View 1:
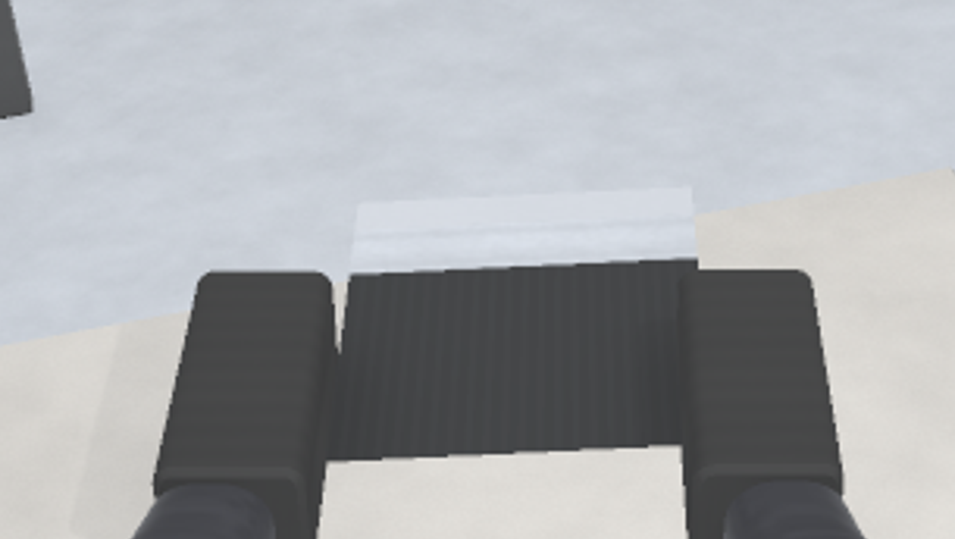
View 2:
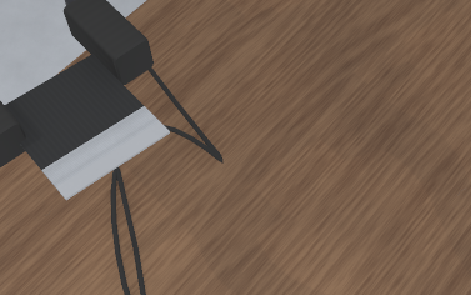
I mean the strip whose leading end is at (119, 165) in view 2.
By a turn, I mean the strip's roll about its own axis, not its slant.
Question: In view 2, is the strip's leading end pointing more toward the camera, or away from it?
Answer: toward
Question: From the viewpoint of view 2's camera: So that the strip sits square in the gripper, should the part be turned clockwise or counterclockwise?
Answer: counterclockwise
